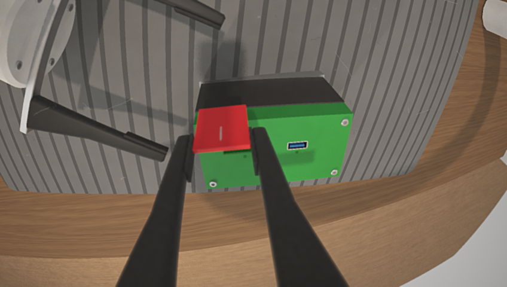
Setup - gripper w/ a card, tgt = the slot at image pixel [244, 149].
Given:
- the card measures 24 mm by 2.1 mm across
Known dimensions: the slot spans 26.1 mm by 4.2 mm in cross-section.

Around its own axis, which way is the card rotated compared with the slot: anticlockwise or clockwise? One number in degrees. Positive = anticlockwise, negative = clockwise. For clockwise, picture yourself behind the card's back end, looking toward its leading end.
1.8

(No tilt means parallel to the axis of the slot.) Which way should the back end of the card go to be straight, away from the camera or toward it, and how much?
Toward the camera, 3.5 degrees.

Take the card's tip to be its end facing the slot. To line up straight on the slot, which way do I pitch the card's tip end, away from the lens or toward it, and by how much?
Away from the lens, 3.5°

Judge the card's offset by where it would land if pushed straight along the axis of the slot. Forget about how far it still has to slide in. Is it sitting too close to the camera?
Yes

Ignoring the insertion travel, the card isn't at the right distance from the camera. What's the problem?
It's too close to the camera.

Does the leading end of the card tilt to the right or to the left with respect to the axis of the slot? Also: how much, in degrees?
Right, 0.8°
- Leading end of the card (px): (222, 108)
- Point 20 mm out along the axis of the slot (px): (247, 171)
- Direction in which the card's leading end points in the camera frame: [-0.08, -0.64, 0.77]
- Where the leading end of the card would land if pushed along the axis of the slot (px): (222, 99)
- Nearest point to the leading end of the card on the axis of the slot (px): (245, 160)
